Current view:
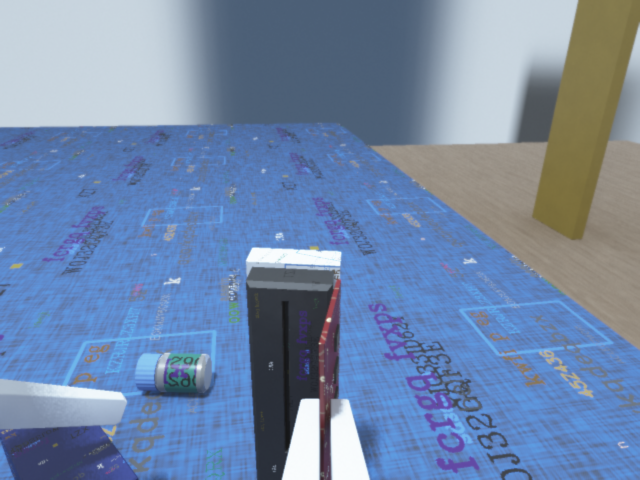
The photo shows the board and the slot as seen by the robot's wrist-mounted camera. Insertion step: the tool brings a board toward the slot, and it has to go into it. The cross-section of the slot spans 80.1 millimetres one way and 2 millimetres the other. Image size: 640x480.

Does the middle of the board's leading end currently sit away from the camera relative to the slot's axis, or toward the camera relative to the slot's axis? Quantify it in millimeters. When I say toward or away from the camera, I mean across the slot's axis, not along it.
toward, 16 mm
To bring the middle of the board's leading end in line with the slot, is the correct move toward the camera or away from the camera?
away
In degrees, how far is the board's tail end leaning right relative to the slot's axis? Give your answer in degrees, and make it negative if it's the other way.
-5
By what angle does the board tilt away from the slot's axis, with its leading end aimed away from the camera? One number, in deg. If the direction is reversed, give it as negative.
-1
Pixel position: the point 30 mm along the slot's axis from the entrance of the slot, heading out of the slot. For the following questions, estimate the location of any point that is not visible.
(275,439)
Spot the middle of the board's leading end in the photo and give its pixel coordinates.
(337,366)
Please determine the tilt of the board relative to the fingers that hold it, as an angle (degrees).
9°
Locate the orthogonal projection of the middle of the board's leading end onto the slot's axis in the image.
(285,390)
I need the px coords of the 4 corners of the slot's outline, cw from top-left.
(282,304), (287,305), (290,450), (285,449)
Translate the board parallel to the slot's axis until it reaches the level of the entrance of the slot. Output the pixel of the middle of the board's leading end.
(337,359)
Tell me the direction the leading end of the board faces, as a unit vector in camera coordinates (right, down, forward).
[0.16, -0.39, 0.90]
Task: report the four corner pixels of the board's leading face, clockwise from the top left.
(336,283), (341,283), (337,437), (334,437)
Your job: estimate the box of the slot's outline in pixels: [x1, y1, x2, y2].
[282, 304, 290, 450]
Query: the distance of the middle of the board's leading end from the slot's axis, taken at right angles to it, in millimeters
25 mm
